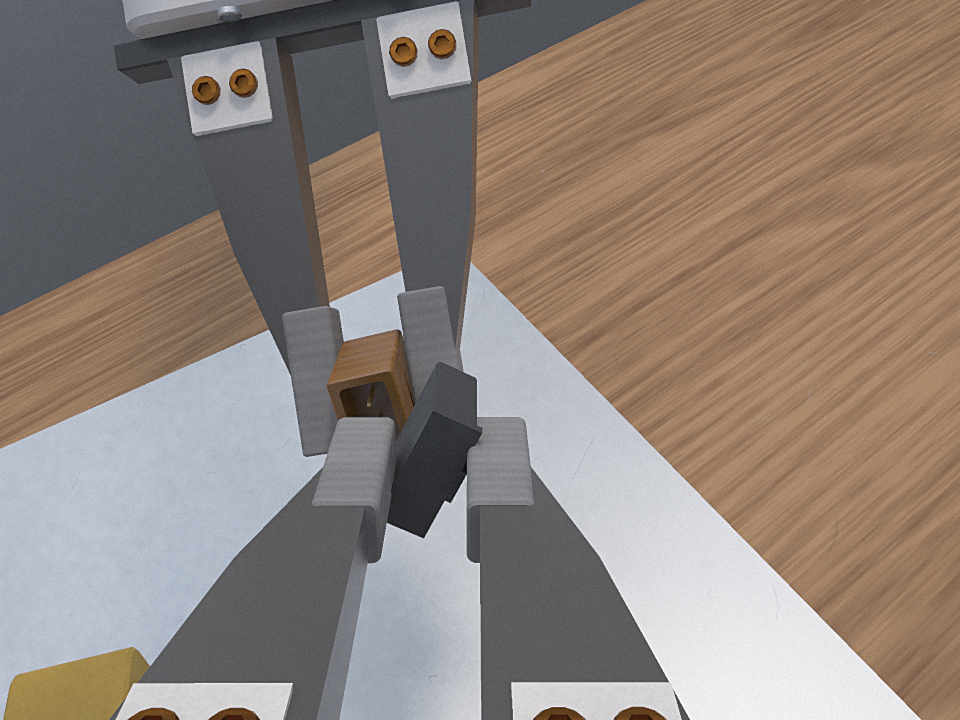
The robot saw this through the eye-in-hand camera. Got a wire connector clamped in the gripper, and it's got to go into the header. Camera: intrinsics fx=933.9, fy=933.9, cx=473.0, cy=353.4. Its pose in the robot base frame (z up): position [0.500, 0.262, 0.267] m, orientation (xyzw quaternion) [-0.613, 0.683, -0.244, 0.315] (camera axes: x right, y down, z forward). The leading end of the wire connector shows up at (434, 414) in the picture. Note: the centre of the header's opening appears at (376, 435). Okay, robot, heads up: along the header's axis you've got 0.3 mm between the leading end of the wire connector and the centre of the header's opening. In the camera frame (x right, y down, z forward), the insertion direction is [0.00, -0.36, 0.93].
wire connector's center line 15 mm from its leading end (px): (430, 450)
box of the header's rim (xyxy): [337, 379, 414, 488]
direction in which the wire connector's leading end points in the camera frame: [0.00, -0.36, 0.93]
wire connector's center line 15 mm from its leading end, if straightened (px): (430, 450)
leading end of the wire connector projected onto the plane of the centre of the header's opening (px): (434, 413)
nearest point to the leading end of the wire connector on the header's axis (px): (376, 435)
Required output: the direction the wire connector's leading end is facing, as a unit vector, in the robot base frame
[0.93, 0.00, -0.38]
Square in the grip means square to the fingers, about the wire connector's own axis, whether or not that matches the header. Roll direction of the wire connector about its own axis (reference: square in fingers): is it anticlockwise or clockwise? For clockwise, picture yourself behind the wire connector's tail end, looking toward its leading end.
clockwise
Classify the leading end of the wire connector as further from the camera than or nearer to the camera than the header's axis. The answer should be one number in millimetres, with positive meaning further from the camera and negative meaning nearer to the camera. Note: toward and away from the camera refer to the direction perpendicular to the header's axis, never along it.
-6.4
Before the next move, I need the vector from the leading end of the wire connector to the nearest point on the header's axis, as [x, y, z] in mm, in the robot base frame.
[-1.1, 11.8, -2.7]
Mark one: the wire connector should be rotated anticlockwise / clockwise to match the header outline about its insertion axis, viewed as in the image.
anticlockwise
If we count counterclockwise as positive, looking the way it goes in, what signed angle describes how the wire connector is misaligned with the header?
-40.1°
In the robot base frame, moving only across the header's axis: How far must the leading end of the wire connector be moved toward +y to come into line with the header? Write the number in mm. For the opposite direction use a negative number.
11.8
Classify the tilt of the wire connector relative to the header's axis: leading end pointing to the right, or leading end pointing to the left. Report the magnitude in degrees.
0.0 degrees
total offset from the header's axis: 12.2 mm
